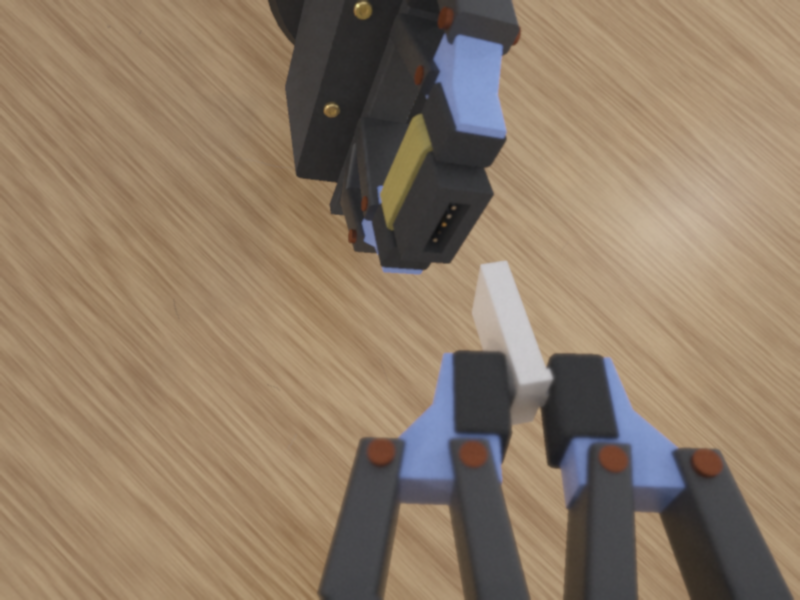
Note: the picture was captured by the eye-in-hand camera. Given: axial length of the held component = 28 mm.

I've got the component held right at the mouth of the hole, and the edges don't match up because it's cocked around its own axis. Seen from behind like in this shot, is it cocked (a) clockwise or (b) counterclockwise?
b
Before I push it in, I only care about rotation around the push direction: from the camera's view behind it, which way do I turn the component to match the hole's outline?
Clockwise
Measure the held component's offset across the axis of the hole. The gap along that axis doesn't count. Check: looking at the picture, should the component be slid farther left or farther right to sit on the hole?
Farther left
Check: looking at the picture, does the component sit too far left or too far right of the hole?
Too far right
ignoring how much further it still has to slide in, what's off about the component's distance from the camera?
it's too close
